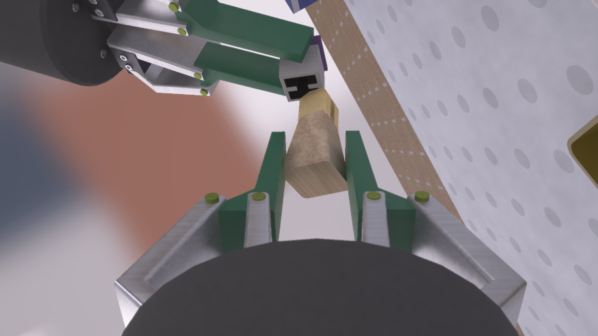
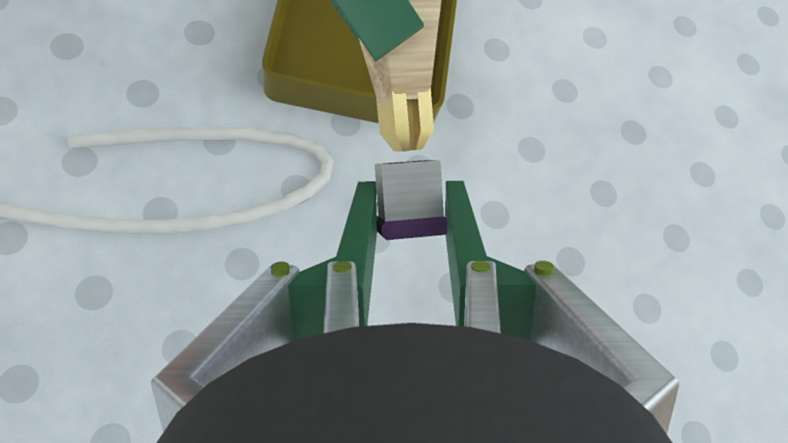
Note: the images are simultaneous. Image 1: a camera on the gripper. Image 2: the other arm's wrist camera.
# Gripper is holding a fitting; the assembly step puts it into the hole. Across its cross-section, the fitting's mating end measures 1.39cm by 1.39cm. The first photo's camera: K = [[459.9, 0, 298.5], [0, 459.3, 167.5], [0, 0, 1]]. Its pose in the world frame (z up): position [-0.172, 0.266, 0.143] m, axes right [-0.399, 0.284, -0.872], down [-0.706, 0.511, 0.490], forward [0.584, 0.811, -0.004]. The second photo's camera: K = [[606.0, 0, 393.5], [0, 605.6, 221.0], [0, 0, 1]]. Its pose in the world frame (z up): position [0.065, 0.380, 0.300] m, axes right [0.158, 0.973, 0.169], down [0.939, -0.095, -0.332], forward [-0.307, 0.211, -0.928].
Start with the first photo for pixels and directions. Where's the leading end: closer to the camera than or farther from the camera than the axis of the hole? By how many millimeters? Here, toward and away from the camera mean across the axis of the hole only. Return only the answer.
farther, 0.7 mm
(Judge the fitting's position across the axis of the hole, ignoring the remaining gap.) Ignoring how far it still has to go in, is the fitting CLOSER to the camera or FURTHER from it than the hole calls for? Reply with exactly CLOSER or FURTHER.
FURTHER
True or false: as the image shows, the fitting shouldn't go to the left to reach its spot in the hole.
False
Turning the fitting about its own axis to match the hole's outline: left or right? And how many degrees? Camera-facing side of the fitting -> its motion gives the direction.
right, 15°
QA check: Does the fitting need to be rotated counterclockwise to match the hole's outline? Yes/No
No
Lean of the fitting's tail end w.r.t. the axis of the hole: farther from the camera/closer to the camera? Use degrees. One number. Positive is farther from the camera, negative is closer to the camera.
-1
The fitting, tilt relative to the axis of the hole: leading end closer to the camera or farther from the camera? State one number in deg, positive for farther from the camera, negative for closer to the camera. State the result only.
+1
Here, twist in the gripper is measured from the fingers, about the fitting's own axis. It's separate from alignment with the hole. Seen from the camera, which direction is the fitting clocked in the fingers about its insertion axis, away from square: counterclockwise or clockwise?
counterclockwise
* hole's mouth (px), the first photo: [302, 87]
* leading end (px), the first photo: [319, 94]
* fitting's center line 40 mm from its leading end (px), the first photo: [316, 163]
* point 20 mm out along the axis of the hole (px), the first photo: [302, 120]
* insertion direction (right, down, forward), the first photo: [0.01, -0.85, 0.53]
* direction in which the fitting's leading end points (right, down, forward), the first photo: [0.06, -0.84, 0.54]
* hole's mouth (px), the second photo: [406, 162]
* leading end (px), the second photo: [407, 150]
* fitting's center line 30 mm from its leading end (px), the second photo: [400, 60]
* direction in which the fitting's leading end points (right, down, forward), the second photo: [0.09, 0.98, 0.16]
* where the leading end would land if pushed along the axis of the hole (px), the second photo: [408, 161]
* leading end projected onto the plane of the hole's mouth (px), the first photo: [319, 88]
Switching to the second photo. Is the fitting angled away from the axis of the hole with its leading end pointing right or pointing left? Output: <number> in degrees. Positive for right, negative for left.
+1
